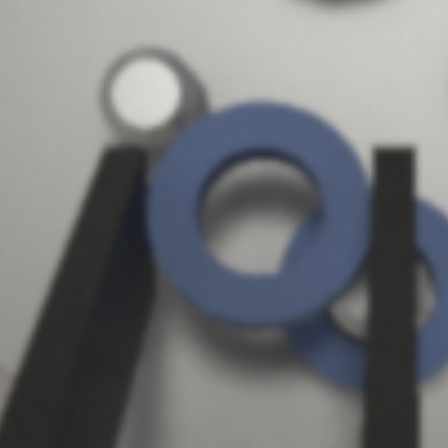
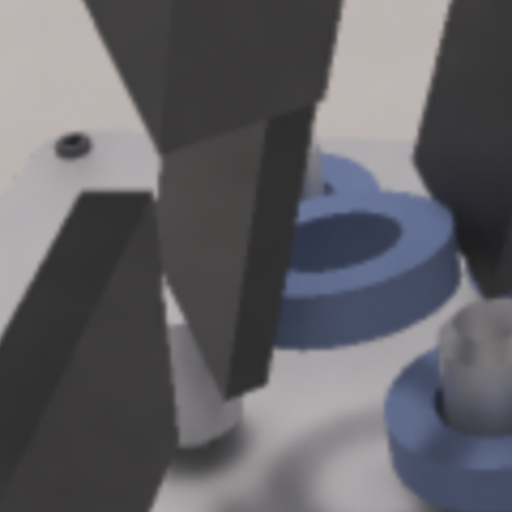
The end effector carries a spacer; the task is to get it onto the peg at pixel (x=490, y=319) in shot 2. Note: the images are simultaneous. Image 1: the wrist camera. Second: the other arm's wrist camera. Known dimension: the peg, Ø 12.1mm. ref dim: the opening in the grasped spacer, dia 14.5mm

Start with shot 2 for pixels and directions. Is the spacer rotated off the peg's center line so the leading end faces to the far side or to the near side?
Near side
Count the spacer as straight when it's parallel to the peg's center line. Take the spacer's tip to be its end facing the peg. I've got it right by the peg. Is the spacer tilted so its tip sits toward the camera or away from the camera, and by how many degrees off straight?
Tip toward the camera, 9°
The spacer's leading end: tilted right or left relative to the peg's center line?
Right
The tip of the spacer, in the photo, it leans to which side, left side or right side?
right
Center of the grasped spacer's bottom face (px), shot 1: (263, 222)
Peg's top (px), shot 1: (377, 289)
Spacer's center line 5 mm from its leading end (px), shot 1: (260, 212)
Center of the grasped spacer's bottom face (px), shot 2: (344, 295)
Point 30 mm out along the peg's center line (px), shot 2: (462, 78)
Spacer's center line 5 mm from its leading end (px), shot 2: (336, 253)
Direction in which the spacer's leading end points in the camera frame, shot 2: [0.11, 0.92, 0.38]
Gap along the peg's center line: 4.1 mm
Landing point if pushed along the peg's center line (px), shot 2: (349, 326)
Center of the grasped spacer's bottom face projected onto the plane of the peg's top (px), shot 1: (266, 223)
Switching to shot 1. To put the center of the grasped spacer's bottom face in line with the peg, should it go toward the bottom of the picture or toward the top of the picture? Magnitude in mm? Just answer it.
Down, 7.7 mm
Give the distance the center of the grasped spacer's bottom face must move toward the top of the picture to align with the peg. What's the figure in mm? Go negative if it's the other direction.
-7.7
